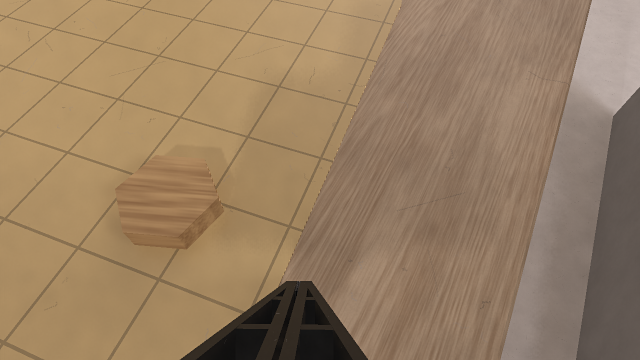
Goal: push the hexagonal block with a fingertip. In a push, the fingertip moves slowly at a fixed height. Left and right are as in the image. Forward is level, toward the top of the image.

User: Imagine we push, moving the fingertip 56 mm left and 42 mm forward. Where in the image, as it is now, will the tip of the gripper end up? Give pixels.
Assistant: (185, 213)

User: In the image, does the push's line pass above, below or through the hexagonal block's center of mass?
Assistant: Through it

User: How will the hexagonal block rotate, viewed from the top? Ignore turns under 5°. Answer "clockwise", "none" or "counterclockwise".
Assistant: none
